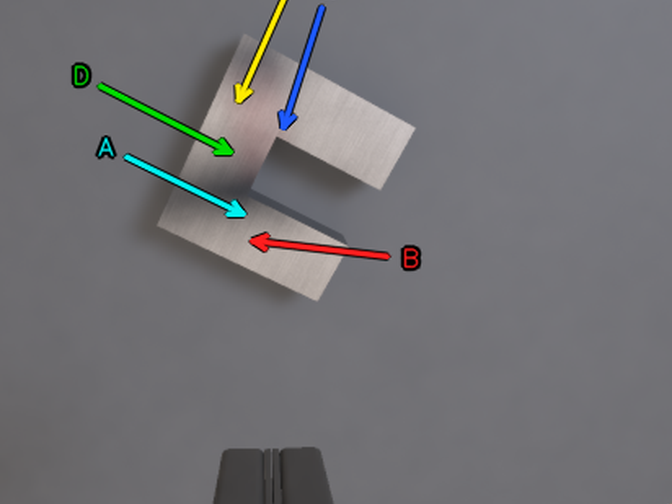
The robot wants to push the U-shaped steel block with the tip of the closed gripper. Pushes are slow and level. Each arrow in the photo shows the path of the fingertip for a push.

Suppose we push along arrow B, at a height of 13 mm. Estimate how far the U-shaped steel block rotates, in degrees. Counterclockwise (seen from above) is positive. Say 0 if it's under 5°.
-39
